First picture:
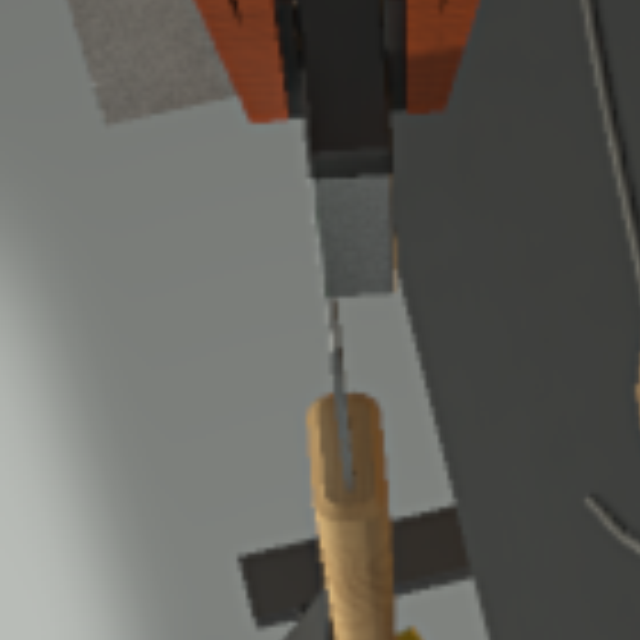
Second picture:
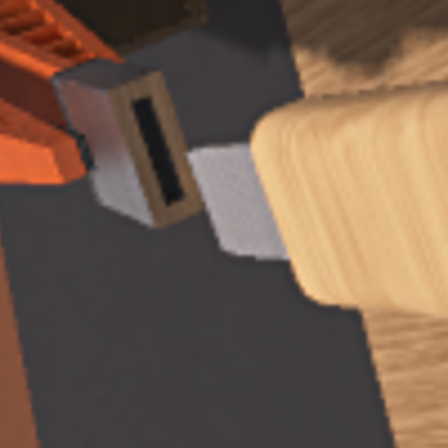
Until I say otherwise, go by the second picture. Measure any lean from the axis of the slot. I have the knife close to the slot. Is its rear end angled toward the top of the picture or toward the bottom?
Top

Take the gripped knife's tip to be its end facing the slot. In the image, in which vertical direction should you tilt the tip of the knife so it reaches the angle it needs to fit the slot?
Up

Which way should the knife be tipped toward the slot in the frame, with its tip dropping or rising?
rising

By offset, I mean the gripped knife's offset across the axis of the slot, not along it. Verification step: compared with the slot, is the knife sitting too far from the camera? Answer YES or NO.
NO

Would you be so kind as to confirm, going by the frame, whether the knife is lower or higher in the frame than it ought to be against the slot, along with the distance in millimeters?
Lower, 4 mm

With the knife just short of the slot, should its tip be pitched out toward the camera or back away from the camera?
Out toward the camera

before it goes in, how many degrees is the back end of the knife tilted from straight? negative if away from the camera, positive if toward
+6°

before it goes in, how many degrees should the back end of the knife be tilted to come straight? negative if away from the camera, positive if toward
-6°
